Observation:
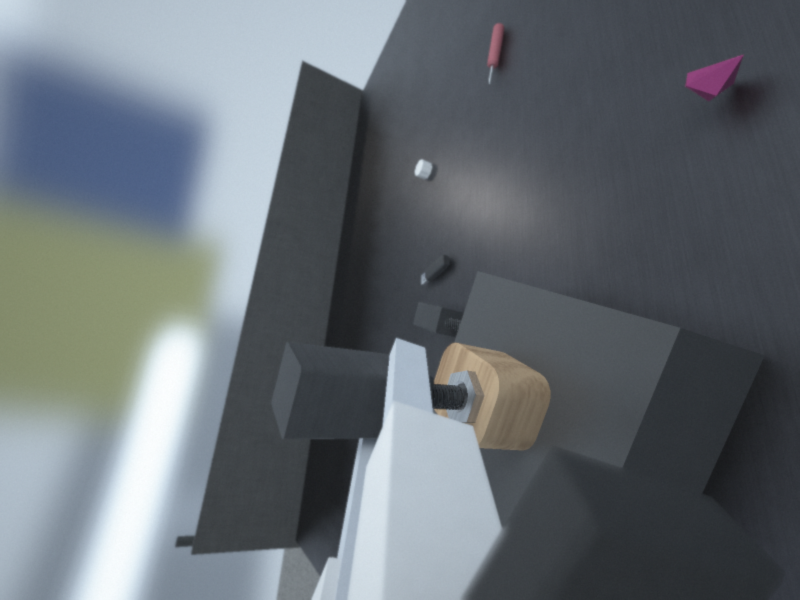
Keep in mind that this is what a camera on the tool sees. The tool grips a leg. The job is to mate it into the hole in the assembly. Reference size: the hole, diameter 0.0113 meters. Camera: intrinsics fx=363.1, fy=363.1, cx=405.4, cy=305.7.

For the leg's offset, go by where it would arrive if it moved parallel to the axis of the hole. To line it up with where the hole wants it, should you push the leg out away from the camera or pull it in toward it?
Push out
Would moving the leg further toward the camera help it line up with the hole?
No
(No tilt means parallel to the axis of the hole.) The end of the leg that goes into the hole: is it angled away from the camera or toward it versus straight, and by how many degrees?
Away from the camera, 5.6°
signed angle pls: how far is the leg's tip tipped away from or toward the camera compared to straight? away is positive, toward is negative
+5.6°
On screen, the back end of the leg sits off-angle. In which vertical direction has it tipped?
Down
